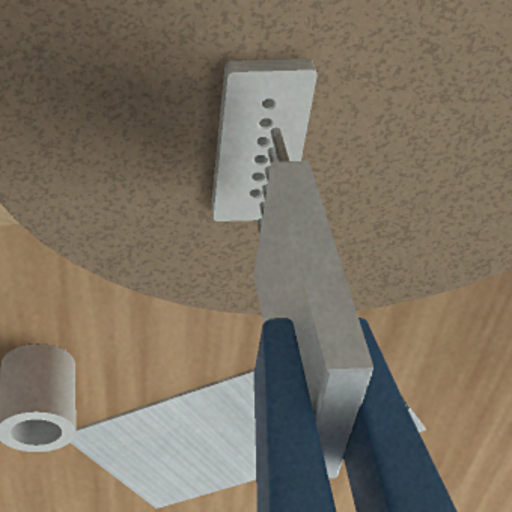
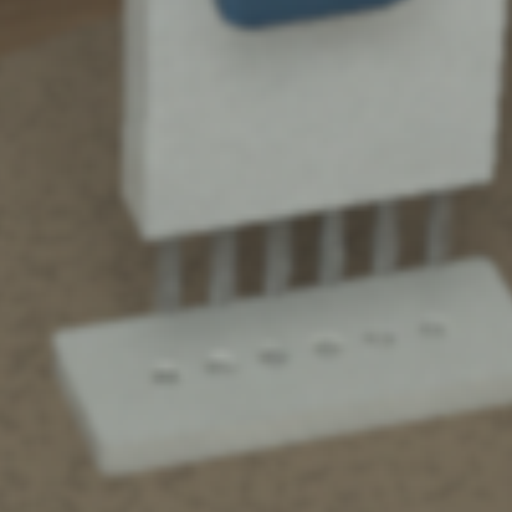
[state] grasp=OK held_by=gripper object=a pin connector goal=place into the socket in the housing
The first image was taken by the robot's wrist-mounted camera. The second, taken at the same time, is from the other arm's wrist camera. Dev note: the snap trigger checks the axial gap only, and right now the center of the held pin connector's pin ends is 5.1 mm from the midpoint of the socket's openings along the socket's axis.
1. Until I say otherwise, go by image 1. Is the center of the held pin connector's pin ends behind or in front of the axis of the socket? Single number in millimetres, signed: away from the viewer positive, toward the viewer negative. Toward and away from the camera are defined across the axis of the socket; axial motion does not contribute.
0.0
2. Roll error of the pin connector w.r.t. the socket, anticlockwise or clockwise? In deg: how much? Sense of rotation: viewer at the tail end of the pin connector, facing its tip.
0°
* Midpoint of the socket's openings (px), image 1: (261, 151)
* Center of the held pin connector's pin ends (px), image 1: (268, 178)
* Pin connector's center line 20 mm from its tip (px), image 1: (300, 305)
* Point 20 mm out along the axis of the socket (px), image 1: (290, 269)
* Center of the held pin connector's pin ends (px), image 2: (303, 284)
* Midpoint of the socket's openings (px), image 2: (300, 349)
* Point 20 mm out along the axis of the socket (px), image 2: (312, 87)
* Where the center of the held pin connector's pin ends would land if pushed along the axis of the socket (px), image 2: (300, 349)
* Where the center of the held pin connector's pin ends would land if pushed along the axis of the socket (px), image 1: (261, 151)
